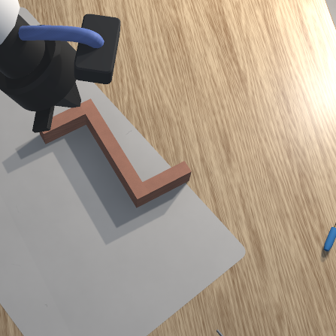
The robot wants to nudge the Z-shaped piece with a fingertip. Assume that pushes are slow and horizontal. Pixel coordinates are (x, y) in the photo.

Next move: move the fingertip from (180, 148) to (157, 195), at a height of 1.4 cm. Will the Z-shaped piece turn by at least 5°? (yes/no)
yes

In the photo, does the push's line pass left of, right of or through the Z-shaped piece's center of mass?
Right of it

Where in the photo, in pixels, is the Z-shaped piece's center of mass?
(113, 152)
